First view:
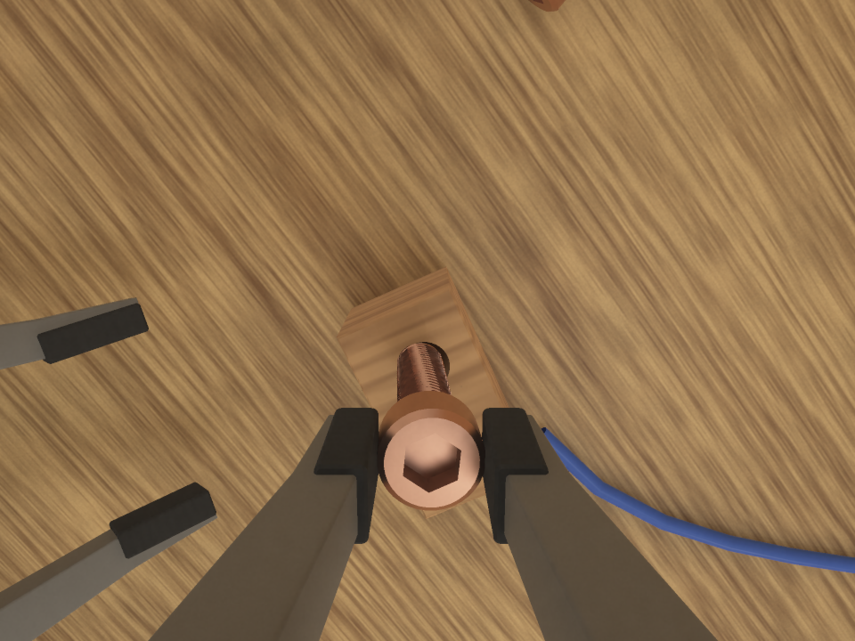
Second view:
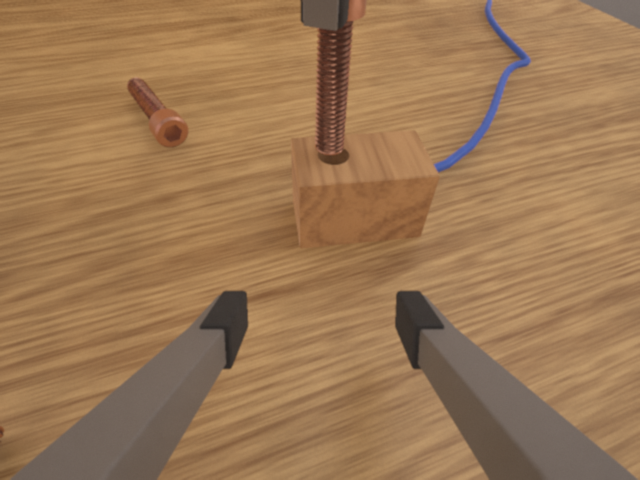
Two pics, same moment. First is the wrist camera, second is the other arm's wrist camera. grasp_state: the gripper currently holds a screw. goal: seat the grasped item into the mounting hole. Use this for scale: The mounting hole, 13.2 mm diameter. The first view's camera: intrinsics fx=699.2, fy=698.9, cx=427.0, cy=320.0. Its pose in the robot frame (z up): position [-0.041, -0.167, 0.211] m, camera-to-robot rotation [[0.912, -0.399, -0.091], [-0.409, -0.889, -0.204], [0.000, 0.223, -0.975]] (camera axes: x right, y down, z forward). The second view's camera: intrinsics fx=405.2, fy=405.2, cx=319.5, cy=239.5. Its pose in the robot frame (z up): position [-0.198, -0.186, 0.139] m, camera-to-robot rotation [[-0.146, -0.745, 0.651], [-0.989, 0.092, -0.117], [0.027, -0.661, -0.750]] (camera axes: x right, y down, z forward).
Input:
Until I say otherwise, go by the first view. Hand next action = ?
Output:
Tilt the screw's tail end 2° to the left, pivoting on its tip. Move the screw 1.2 mm to the right and 1.7 mm away from the viewer. Then guide it straight in.
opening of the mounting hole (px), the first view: (424, 366)
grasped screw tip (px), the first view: (420, 364)
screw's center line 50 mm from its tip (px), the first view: (429, 438)
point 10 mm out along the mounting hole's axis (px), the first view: (424, 378)
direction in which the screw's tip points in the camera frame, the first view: [-0.04, -0.21, 0.98]
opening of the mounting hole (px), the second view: (333, 155)
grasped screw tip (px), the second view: (329, 147)
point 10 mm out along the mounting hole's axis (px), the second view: (334, 134)
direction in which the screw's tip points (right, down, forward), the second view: [-0.03, 0.69, 0.72]
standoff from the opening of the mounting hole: 4.1 mm
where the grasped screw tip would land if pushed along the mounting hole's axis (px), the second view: (328, 155)
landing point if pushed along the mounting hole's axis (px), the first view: (420, 360)
